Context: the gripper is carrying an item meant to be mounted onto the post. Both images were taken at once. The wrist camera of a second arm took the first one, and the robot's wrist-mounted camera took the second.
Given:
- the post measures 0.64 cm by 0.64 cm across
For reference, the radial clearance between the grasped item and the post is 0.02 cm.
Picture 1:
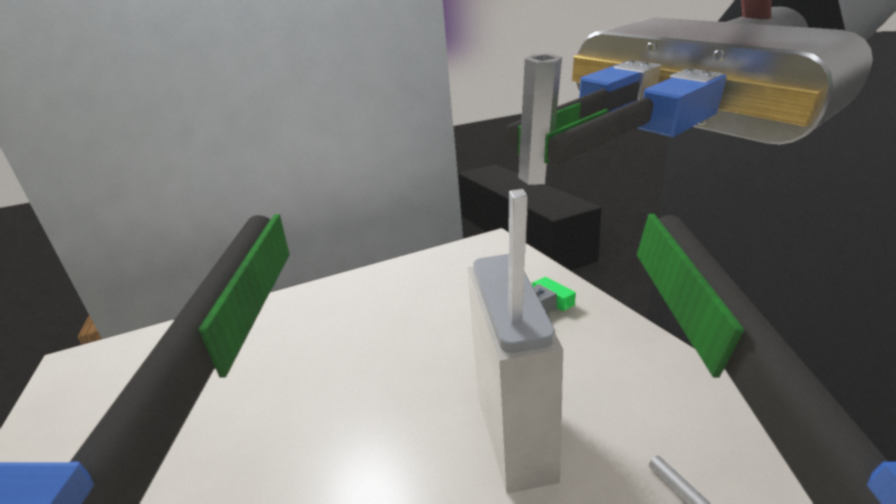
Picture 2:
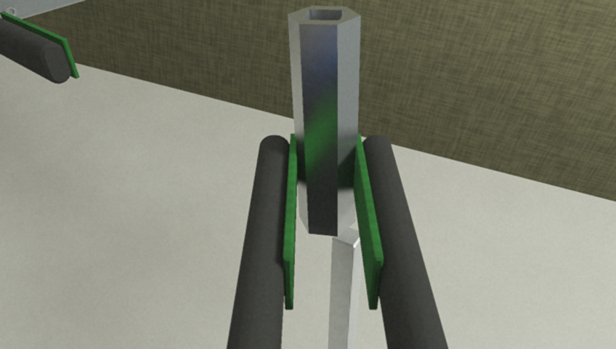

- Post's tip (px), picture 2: [348, 234]
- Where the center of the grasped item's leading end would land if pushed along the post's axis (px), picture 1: [533, 194]
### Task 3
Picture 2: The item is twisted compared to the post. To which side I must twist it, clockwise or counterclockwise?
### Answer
Clockwise
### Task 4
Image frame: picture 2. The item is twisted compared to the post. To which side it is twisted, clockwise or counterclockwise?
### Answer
Counterclockwise
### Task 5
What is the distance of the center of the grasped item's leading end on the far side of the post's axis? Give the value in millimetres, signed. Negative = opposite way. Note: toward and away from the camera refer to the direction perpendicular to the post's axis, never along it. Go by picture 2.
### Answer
-3.9
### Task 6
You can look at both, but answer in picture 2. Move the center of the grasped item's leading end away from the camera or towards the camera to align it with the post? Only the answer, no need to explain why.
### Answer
Away
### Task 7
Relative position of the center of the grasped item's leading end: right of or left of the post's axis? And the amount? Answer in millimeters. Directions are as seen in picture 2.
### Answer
5.3 mm left
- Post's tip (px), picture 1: [518, 192]
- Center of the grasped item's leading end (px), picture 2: [327, 220]
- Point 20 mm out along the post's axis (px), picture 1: [519, 149]
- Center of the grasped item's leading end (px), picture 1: [534, 178]
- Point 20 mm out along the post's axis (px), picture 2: [352, 168]
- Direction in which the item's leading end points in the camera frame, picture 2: [0.03, 0.83, 0.56]
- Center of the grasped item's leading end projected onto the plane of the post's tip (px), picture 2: [326, 244]
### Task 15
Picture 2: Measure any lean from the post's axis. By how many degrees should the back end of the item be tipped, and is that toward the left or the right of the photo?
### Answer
2°, toward the right.
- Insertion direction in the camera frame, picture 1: [0.07, 0.82, 0.57]
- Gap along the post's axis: 7.6 mm
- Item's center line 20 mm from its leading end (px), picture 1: [537, 132]
